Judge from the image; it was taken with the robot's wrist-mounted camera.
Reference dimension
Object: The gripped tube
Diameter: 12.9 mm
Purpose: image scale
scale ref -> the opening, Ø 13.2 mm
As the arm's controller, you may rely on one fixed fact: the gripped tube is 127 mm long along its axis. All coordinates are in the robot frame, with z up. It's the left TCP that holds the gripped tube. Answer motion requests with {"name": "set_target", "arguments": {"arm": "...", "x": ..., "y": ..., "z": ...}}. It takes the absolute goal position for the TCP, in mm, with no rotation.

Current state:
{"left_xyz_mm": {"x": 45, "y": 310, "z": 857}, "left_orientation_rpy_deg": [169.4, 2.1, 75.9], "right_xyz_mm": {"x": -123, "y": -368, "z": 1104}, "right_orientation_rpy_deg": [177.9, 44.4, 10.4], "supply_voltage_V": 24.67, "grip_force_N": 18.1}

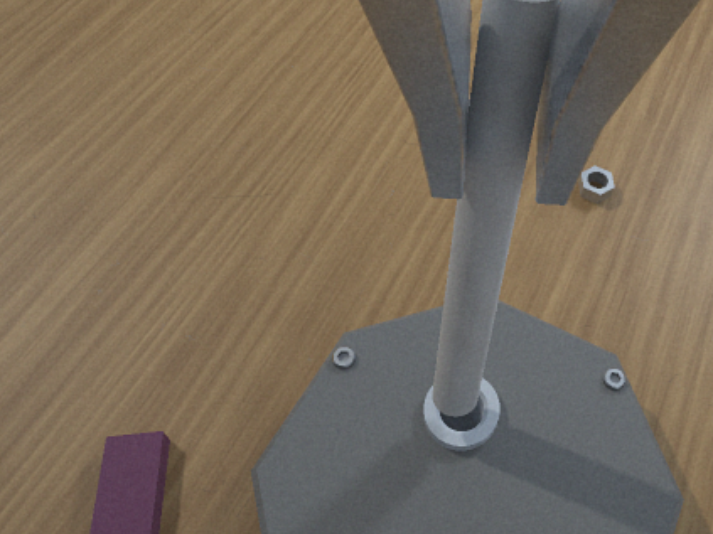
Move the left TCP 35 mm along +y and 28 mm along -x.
{"name": "set_target", "arguments": {"arm": "left", "x": 17, "y": 345, "z": 857}}
